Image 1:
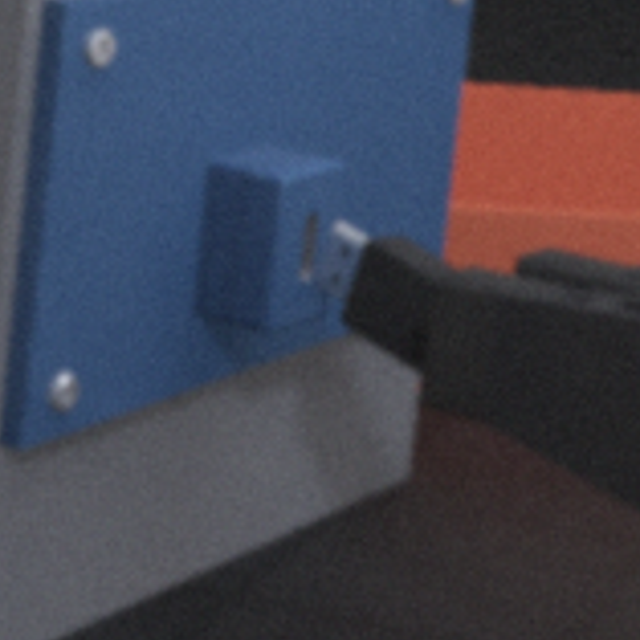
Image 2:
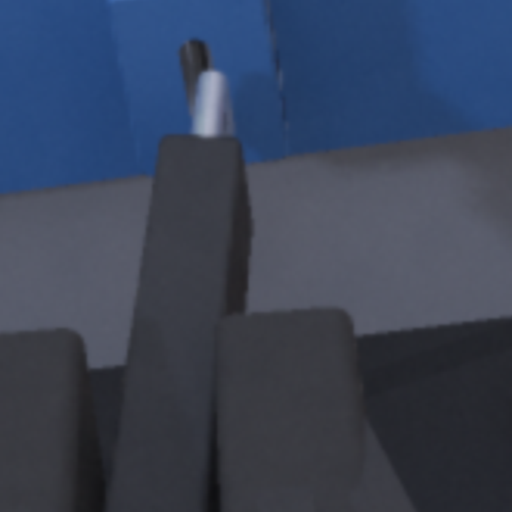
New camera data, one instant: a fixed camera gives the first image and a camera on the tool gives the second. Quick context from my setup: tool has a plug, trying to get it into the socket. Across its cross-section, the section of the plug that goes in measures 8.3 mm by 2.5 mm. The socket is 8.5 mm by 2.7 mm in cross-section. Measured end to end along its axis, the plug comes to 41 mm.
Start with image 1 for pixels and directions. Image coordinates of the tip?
(329, 253)

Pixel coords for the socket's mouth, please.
(309, 246)

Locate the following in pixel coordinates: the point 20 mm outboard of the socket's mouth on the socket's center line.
(450, 281)

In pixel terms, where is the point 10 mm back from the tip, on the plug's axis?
(386, 288)

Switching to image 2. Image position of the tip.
(216, 101)

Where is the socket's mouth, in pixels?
(199, 81)

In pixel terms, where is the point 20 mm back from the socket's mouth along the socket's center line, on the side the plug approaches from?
(207, 272)

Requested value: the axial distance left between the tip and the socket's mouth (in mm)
2.0

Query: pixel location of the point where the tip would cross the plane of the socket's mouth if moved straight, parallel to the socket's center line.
(215, 85)

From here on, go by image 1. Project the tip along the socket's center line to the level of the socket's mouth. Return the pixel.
(315, 249)

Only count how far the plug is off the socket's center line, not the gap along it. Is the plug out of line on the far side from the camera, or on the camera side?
On the far side from the camera, 1.4 mm.

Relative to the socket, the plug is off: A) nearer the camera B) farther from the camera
B

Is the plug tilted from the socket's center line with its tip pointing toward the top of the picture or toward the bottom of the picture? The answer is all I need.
up

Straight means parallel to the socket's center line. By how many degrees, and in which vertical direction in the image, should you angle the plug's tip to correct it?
14.2° down

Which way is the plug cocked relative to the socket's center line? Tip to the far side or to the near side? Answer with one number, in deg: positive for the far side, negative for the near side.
6.1

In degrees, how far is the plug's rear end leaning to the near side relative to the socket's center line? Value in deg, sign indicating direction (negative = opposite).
6.1

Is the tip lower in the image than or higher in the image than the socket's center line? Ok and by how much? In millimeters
0.2 mm lower

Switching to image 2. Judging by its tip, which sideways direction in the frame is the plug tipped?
Right
